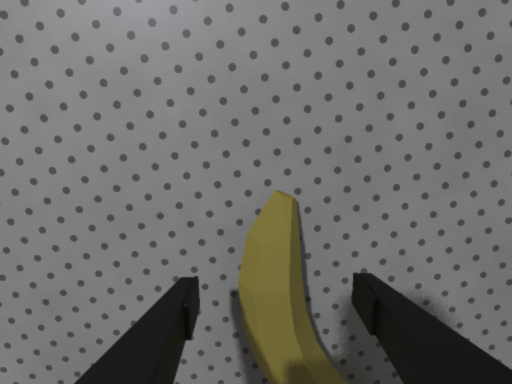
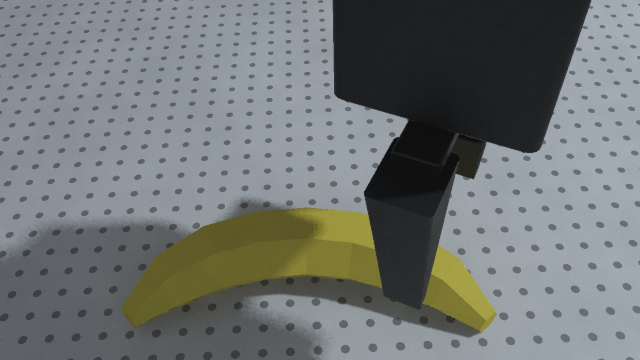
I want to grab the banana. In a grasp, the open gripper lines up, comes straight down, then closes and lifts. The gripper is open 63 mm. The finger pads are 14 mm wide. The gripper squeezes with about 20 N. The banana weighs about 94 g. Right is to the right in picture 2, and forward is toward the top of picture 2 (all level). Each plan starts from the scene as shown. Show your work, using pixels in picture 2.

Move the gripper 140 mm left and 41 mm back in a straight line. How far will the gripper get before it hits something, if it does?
Path of the gripper's tip: (434, 227) to (63, 323)
Height above the table: 45 mm to 45 mm
Nothing is in the way.
Answer: All the way

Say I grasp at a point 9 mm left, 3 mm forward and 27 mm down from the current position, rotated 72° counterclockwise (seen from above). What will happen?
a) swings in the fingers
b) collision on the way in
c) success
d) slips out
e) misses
Open fingertips: (352, 222) and (465, 302)
Their height above the table: 18 mm
Way in: a finger hits the banana at (340, 212).
Answer: b
